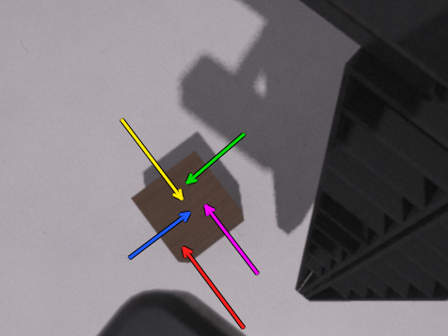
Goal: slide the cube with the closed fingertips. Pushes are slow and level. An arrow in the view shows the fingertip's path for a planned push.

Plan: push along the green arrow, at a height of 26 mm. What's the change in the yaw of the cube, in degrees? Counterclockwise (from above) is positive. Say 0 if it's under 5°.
24
